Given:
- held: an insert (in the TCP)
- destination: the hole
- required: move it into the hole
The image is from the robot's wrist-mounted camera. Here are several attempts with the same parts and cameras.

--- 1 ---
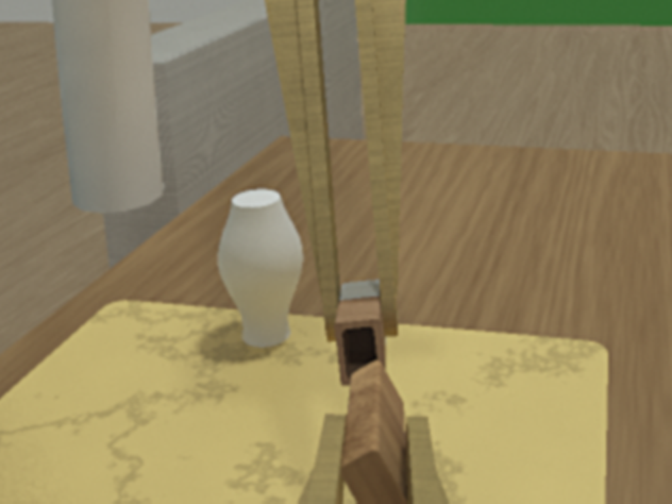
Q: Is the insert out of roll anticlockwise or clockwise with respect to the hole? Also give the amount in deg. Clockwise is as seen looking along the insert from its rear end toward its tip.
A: Anticlockwise, 23 degrees
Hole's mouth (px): (360, 352)
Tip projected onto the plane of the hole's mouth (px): (378, 351)

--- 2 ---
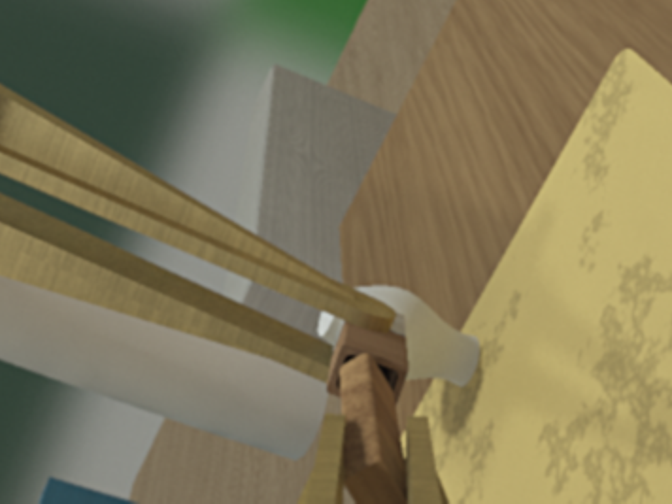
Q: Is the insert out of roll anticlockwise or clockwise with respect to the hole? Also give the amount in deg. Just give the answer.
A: Clockwise, 40 degrees
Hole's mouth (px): (367, 379)
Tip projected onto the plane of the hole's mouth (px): (366, 378)

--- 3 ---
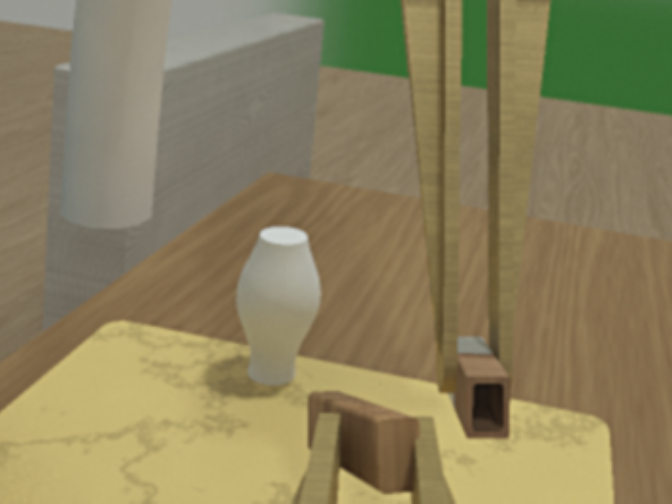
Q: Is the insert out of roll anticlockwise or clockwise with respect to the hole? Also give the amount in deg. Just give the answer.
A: 0 degrees
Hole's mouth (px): (488, 407)
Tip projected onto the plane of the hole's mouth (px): (324, 370)

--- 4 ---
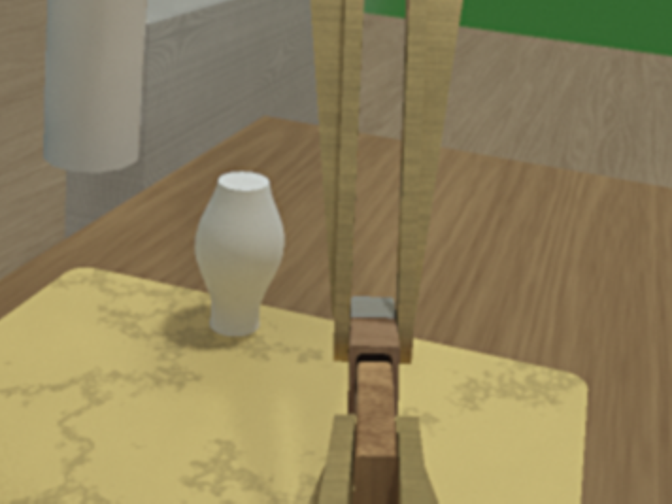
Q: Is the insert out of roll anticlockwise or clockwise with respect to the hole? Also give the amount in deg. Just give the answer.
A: 0 degrees
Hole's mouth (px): (373, 381)
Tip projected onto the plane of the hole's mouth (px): (373, 381)

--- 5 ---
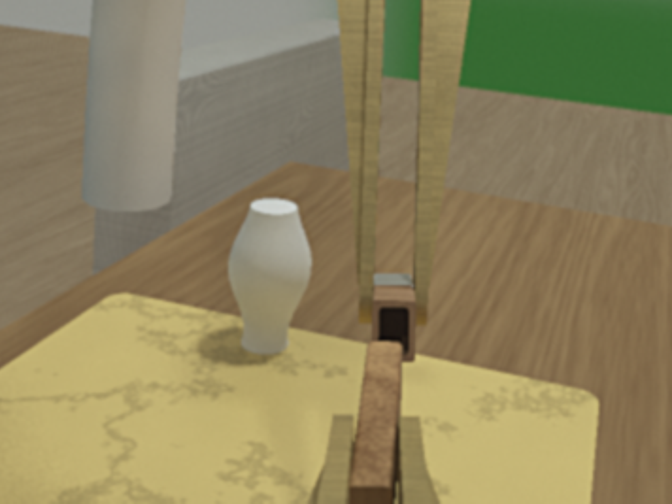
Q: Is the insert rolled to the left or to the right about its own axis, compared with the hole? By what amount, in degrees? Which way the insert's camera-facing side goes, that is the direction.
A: Left, 1 degree
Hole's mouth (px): (393, 331)
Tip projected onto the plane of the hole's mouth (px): (384, 323)

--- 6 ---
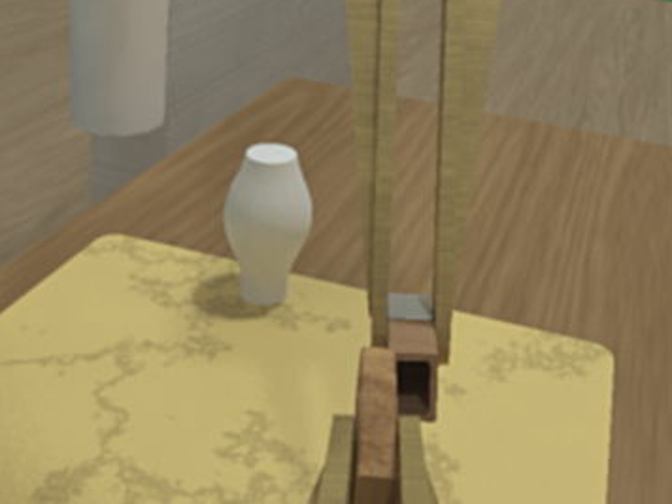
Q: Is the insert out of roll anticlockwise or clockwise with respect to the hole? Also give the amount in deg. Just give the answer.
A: Clockwise, 5 degrees
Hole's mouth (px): (412, 387)
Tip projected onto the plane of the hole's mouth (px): (375, 363)

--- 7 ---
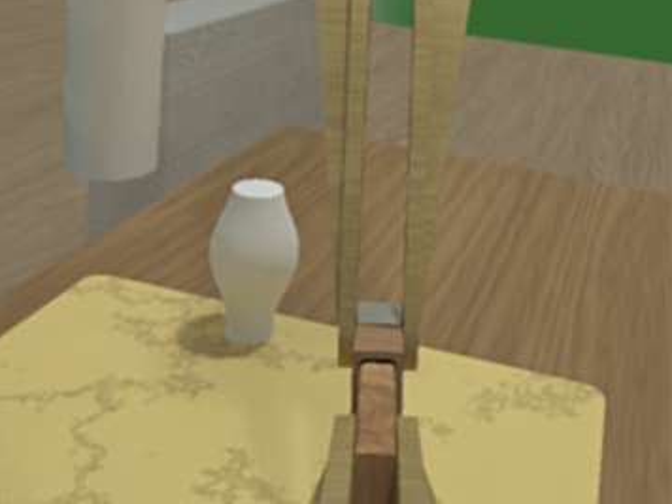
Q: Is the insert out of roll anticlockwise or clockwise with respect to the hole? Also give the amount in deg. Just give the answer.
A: 0 degrees
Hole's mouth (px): (377, 387)
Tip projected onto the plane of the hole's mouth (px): (377, 387)

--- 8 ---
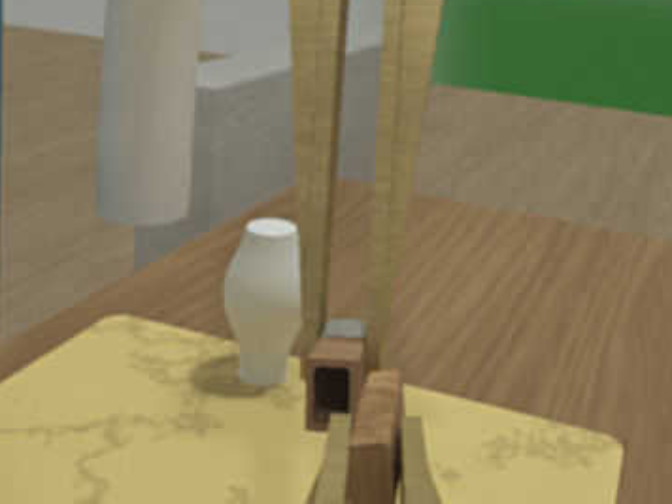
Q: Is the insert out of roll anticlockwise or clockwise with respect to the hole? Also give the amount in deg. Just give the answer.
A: Anticlockwise, 7 degrees
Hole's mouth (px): (331, 395)
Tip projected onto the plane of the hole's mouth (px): (387, 396)
